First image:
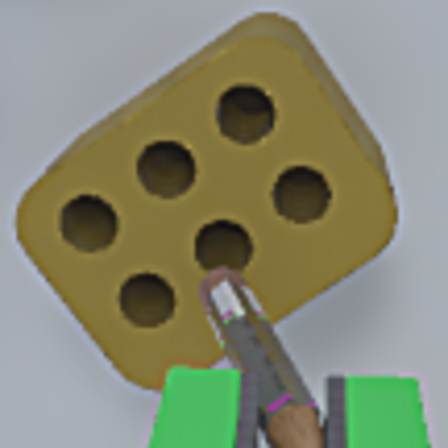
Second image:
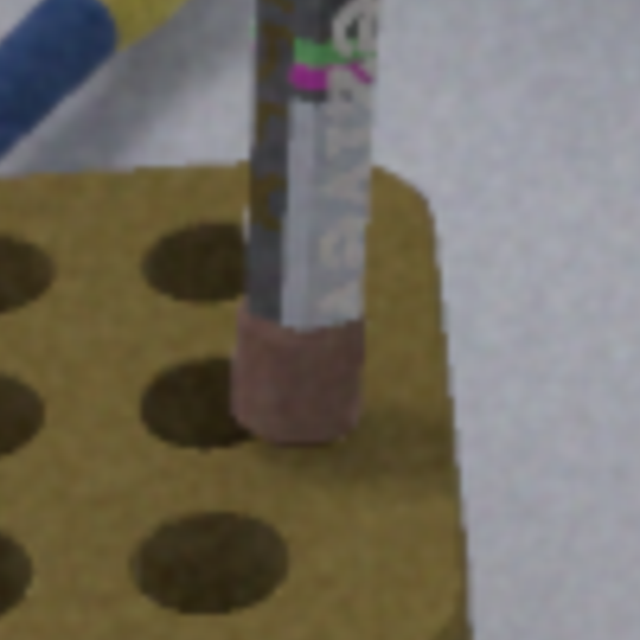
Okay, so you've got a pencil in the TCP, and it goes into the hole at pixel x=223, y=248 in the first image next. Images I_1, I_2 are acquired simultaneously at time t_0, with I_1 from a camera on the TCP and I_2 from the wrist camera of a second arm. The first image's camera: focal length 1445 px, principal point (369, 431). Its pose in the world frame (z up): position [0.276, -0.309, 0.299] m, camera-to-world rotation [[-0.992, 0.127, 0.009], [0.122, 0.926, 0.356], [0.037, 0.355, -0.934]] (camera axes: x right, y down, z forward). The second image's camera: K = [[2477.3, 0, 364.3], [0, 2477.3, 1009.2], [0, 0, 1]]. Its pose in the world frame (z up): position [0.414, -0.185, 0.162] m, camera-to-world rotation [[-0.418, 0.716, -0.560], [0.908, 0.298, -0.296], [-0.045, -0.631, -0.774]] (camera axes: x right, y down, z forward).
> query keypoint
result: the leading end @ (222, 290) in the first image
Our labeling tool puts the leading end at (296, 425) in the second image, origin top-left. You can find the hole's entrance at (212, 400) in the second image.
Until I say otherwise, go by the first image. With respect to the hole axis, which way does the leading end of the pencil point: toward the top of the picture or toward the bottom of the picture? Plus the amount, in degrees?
0 degrees

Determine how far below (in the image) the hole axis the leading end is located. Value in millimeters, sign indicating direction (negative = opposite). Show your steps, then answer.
Leading end at (222, 290), hole at (223, 248)
Gap along the axis ≈ 0.7 mm
Pushed straight in, it lands at (222, 288)
Its miss has a component of 40.1 px toward the bottom of the picture
Scale that way ≈ 5.8 px/mm
Offset = 40.1 / 5.8 = 6.9 mm
Answer: +6.9

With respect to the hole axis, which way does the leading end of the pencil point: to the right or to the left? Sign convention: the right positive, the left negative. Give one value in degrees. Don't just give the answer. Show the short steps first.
Leading end at (222, 290)
50 mm back along its center line: (272, 386)
If it were straight, that would be at (200, 386)
The difference has a component of 70.9 px to the right
At about 7.34 px/mm, that's 70.9 / 7.34 = 9.7 mm
Its tail end leans asin(9.7 / 50) = 11° that way, so its leading end points to the left
Answer: -11
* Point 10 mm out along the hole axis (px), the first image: (219, 263)
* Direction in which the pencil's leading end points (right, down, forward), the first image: [-0.23, -0.35, 0.91]
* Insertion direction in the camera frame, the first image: [-0.04, -0.35, 0.93]
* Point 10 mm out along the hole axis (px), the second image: (197, 269)
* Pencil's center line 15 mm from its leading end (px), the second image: (307, 202)
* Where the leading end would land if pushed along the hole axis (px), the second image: (296, 435)
